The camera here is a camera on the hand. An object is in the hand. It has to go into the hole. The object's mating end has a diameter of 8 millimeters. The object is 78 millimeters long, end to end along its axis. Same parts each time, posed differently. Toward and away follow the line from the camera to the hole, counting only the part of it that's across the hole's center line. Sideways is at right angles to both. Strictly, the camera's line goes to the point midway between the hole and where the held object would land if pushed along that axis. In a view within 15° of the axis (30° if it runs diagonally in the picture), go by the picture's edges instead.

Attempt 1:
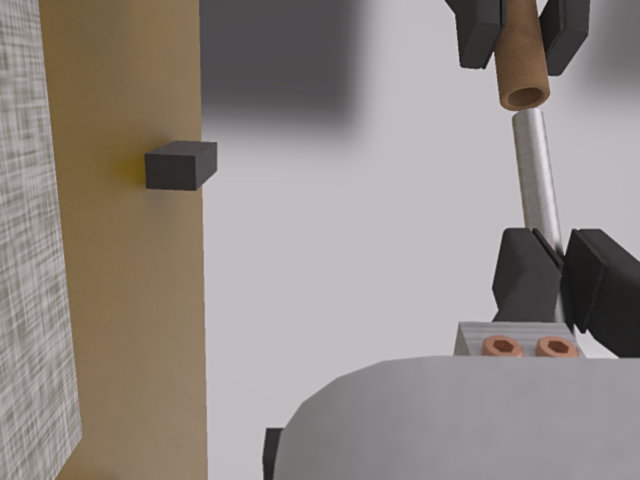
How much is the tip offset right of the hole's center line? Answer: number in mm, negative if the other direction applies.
0
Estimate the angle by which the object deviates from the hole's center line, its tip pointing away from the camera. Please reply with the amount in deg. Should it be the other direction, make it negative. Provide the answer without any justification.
0.0
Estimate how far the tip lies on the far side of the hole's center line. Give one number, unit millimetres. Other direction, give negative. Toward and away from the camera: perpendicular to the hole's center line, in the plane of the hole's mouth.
0
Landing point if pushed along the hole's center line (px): (524, 98)
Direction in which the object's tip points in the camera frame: [0.02, -0.94, 0.34]

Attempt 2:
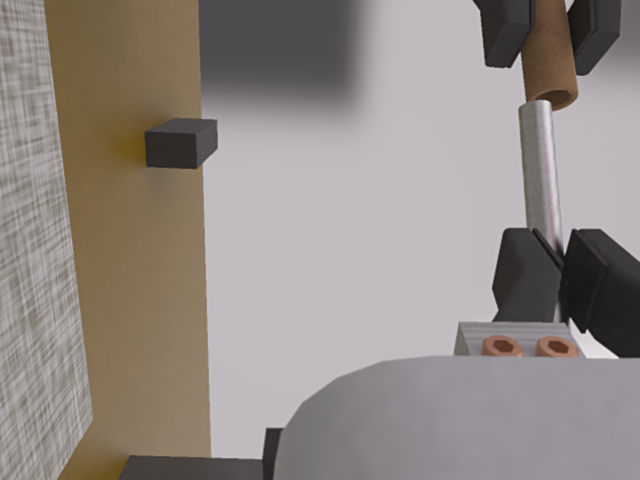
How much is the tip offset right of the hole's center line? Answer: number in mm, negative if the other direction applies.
-4
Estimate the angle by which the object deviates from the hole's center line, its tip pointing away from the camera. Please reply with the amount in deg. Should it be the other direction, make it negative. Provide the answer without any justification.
-4.1
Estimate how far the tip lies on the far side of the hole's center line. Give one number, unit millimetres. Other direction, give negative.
-6
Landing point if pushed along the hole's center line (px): (532, 93)
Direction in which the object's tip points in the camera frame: [0.02, -0.98, 0.22]

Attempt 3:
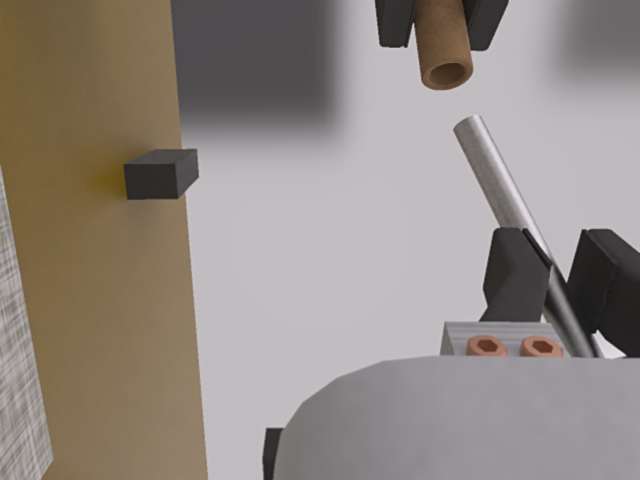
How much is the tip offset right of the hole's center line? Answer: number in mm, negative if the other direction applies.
+3
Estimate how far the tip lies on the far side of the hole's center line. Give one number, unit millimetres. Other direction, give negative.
+13
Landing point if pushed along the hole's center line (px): (463, 101)
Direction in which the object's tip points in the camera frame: [-0.32, -0.89, 0.33]

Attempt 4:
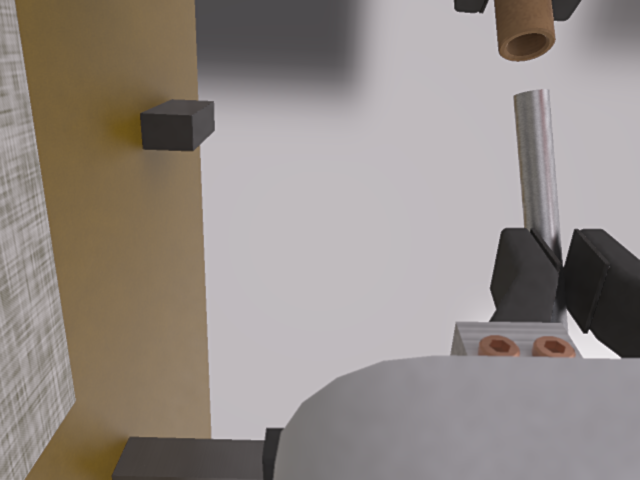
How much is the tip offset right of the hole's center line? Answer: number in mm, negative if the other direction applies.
0
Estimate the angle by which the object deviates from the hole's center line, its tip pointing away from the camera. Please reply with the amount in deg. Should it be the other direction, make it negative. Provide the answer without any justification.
-20.4
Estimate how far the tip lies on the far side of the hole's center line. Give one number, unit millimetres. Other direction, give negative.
+1
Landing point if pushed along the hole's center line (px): (526, 50)
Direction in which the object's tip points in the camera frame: [-0.11, -0.99, -0.07]

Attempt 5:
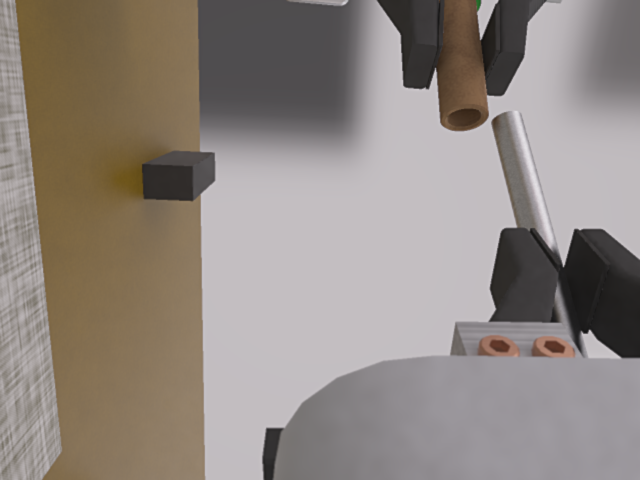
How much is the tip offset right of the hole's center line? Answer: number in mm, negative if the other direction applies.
+11
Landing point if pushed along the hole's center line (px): (505, 117)
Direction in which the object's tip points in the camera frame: [-0.10, -0.93, 0.36]

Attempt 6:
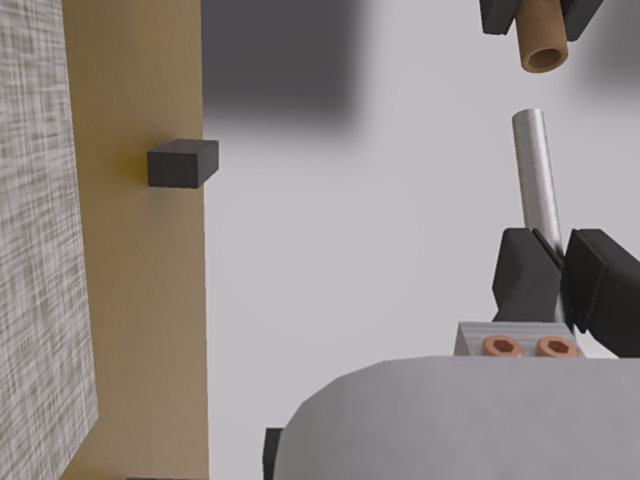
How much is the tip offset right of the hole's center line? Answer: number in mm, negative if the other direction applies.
-6
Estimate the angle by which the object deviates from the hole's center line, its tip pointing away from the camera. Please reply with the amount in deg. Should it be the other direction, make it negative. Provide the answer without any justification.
0.0
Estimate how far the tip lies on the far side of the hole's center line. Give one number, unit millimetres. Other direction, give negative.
-9
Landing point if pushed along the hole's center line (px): (517, 47)
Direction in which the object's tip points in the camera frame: [0.02, -0.94, 0.34]

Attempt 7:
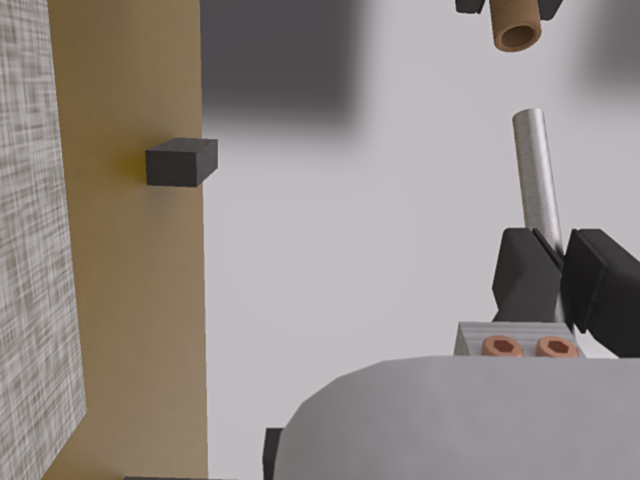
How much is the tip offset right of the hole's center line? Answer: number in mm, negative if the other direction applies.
0
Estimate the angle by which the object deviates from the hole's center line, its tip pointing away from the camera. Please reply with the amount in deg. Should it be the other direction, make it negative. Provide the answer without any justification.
0.0
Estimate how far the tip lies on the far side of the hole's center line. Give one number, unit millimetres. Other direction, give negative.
0
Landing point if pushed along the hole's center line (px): (517, 37)
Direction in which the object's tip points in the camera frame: [0.02, -0.94, 0.33]

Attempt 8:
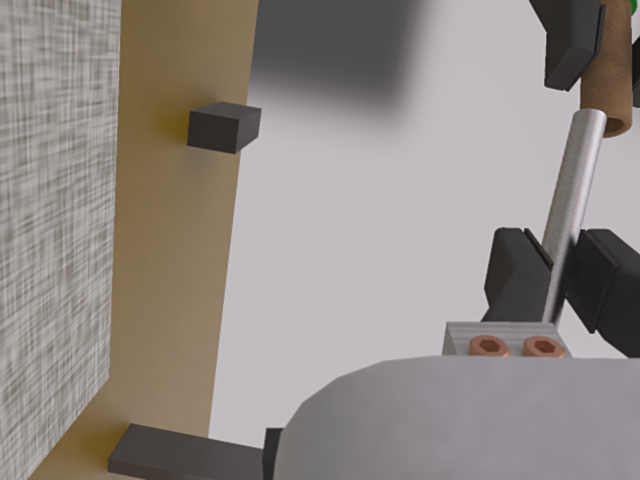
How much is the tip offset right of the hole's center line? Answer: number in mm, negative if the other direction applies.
-4
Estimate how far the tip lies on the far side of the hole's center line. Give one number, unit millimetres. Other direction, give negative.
-11
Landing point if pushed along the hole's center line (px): (589, 106)
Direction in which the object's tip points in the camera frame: [0.33, -0.92, 0.23]
